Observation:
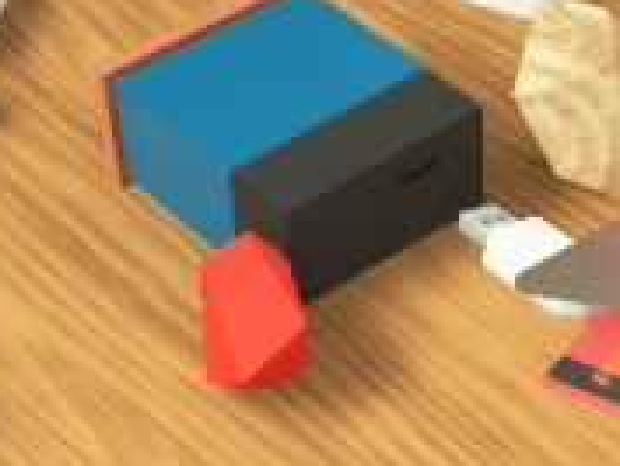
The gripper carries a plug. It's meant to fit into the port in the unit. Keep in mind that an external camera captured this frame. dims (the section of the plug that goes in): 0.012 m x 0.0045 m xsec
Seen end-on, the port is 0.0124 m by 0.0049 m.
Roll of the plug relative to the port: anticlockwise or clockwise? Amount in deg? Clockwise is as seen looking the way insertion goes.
Unclear from this view: probably between 25° clockwise and 3° anticlockwise. I'd look again from closer, or from another side.
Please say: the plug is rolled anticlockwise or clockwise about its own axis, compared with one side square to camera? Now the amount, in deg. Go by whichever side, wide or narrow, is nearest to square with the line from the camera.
Hard to tell from this view: probably between 27° anticlockwise and 55° anticlockwise. A closer look or another angle would help.
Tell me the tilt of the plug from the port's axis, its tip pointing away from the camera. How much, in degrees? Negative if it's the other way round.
0
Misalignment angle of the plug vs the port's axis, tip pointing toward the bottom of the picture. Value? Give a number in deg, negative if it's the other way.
0
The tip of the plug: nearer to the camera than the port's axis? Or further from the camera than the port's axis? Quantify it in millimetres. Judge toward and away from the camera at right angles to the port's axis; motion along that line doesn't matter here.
2.9 mm nearer
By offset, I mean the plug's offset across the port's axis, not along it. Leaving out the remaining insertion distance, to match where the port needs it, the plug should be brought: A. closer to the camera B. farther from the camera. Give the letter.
B
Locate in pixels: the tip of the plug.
(476, 216)
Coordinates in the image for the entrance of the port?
(418, 171)
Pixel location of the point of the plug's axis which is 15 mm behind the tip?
(518, 246)
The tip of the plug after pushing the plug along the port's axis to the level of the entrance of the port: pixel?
(410, 170)
